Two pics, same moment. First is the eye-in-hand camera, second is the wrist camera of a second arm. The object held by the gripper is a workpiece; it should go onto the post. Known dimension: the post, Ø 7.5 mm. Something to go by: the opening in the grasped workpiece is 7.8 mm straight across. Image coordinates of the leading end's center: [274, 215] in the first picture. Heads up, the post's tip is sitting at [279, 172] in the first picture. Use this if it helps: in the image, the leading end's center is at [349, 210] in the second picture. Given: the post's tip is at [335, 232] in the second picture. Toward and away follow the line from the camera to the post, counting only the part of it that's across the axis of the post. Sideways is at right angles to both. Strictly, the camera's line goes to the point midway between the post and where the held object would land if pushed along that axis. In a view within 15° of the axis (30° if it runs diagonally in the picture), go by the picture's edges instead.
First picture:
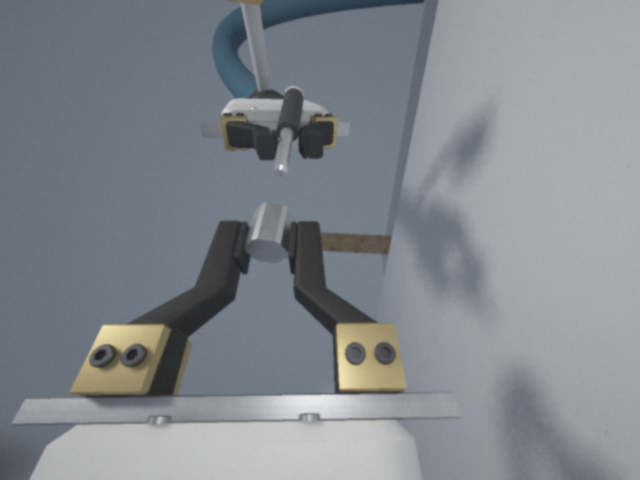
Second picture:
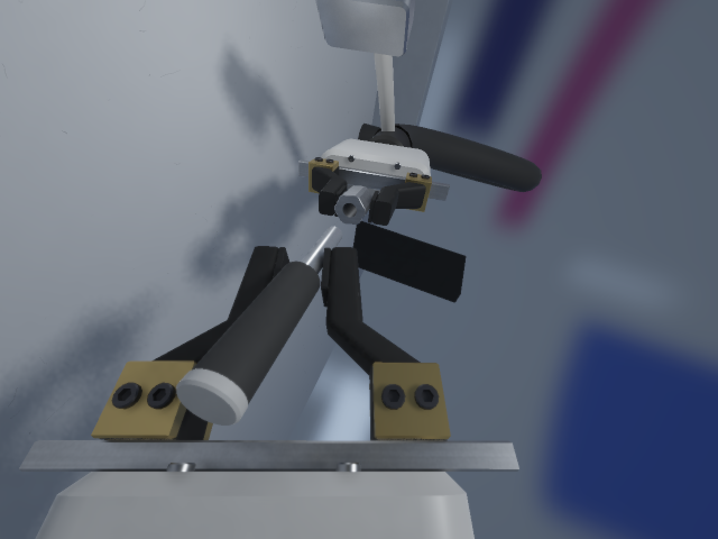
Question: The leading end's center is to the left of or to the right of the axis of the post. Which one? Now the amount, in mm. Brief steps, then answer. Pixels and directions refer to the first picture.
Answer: Leading end at [274, 215], post at [279, 172]
Gap along the axis ≈ 28.8 mm
Pushed straight on, it lands at [282, 172]
Its miss has a component of 2.6 px to the right
Scale that way ≈ 2.03 px/mm
Offset = 2.6 / 2.03 = 1.3 mm
Final answer: Right, 1.3 mm
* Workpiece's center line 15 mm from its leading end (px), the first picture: [268, 244]
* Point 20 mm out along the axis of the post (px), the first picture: [274, 201]
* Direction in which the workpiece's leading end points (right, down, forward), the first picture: [0.07, -0.81, 0.59]
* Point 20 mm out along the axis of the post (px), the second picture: [347, 216]
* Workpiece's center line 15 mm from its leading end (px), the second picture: [357, 201]
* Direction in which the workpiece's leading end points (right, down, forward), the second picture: [-0.27, 0.51, -0.82]
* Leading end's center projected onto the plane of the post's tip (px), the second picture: [332, 232]
